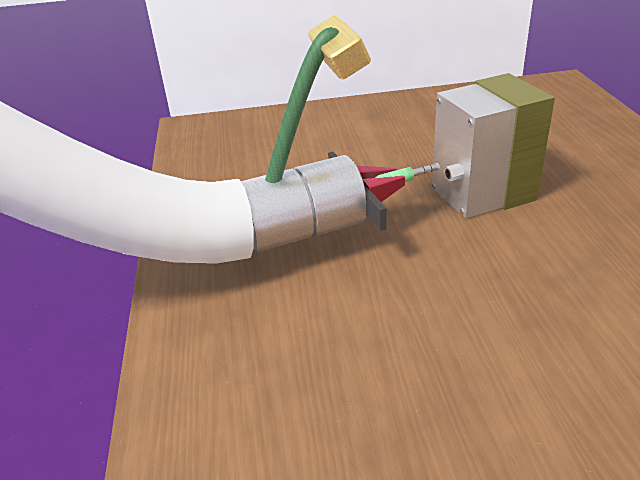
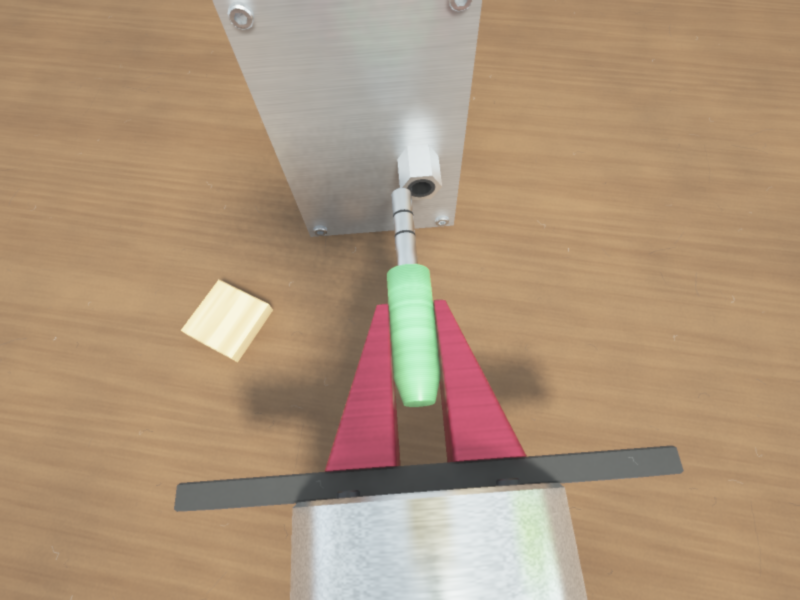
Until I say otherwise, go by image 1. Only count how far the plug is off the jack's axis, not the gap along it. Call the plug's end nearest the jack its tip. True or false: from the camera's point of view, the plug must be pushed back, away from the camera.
False
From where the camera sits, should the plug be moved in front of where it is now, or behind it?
in front
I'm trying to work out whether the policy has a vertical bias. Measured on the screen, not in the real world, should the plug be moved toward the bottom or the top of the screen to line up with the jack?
Bottom
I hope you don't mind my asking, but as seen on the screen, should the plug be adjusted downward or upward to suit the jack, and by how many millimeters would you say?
Downward, 9.4 mm
